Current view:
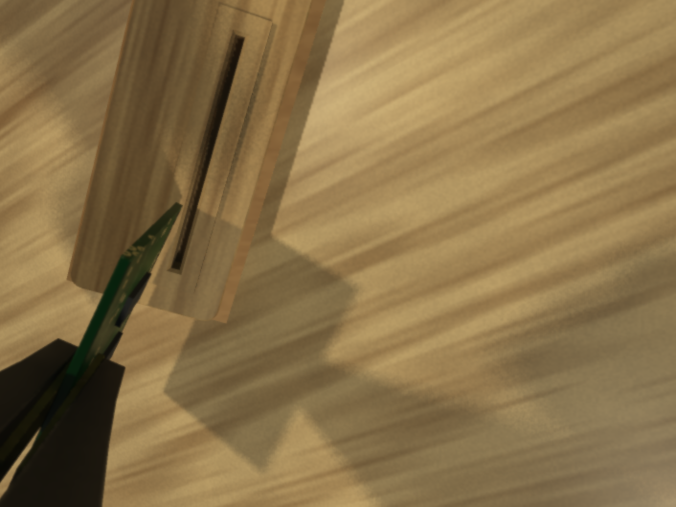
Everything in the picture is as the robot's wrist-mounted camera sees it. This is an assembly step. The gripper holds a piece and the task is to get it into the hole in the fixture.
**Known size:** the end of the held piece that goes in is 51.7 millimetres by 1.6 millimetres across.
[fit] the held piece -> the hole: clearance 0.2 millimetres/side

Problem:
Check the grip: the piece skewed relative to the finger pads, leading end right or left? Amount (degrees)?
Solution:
0 degrees
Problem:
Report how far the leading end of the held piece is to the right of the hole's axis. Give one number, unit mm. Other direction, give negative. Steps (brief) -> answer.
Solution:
Leading end at (130, 306), hole at (205, 158)
Gap along the axis ≈ 2.5 mm
Pushed straight in, it lands at (133, 301)
Its miss has a component of 80.2 px left
Scale that way ≈ 4.6 px/mm
Offset = 80.2 / 4.6 = 17.4 mm
So: -17.4
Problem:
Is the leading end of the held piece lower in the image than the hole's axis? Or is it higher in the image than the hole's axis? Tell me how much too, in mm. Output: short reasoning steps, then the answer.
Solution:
Leading end at (130, 306), hole at (205, 158)
Gap along the axis ≈ 2.5 mm
Pushed straight in, it lands at (133, 301)
Its miss has a component of 142.9 px toward the bottom of the picture
Scale that way ≈ 4.43 px/mm
Offset = 142.9 / 4.43 = 32.3 mm
So: Lower, 32.3 mm
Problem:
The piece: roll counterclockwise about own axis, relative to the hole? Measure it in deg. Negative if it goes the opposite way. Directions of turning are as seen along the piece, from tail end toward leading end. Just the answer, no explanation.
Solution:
-10
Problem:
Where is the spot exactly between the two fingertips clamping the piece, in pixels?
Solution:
(86, 366)
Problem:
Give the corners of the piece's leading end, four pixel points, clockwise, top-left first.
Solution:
(175, 204), (182, 207), (89, 400), (82, 397)
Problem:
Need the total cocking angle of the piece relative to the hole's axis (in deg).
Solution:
0 degrees
